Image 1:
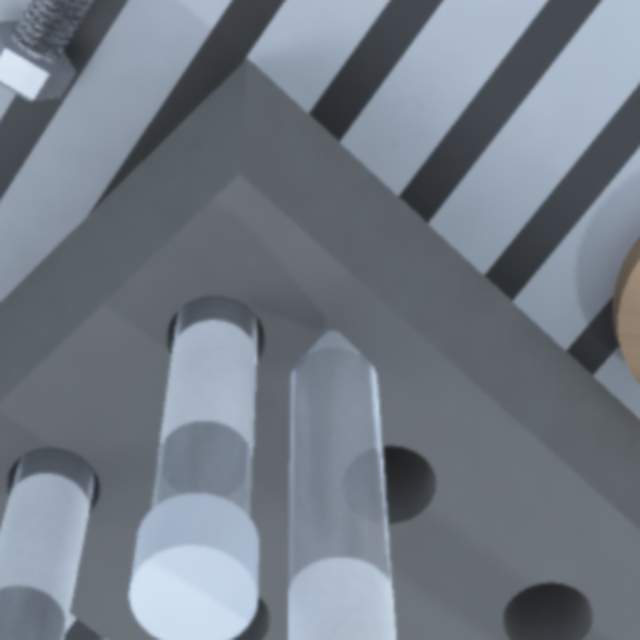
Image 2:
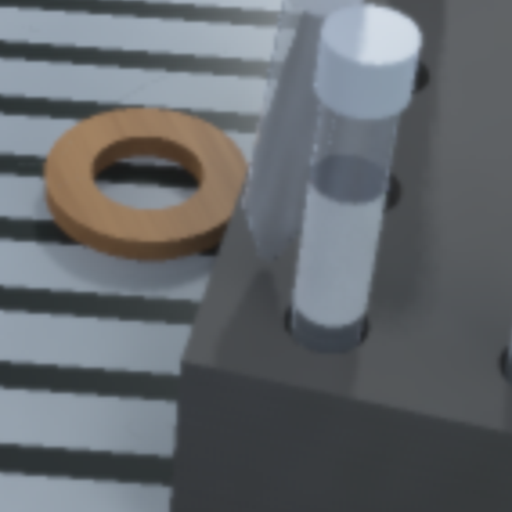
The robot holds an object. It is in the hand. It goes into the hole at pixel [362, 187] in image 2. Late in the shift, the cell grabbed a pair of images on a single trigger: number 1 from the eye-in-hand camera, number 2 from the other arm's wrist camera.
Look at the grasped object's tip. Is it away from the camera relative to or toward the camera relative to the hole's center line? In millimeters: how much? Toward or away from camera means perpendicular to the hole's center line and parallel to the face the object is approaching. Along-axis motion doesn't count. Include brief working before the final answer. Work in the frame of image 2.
Image 2: tip at (267, 255), hole at (362, 187)
Image 1: tip at (332, 339), hole at (389, 485)
Let g be the gap along the axis, d the offset away from image 2's camera, and s the offset to the right in image 2
s ≈ -13.7 mm
In image 2 it looks -12.9 mm out along the axis: 0.77 g + 0.64 d + 0.02 s = -12.9
In image 1 it looks -5.6 mm across the axis (right is positive): 0.71 d - 0.71 s = -5.6
Solving: g = 1.5 mm, d = -21.6 mm
Answer: toward, 21.6 mm

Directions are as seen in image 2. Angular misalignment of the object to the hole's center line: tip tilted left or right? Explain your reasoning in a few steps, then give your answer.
Tip at (267, 255)
30 mm back along its center line: (300, 101)
If it were straight, that would be at (285, 105)
The difference has a component of 14.7 px right
At about 6.84 px/mm, that's 14.7 / 6.84 = 2.1 mm
Its tail end leans asin(2.1 / 30) = 4° that way, so its tip points left
Answer: left
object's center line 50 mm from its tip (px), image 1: (340, 608)
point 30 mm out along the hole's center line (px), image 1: (402, 625)
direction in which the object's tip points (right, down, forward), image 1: [0.02, -0.52, 0.85]
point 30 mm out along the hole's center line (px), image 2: (386, 41)
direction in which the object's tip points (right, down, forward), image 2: [-0.13, 0.75, 0.65]
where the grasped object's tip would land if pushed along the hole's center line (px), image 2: (266, 263)
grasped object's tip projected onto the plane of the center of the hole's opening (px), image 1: (332, 332)

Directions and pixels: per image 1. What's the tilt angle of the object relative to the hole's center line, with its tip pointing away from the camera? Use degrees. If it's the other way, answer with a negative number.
-5

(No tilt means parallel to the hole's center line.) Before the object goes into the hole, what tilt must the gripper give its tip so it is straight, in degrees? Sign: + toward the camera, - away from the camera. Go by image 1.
-5°

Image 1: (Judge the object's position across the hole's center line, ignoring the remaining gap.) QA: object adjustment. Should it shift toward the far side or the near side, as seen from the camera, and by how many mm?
Far side, 24.9 mm

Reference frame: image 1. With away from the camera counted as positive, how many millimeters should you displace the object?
24.9 mm
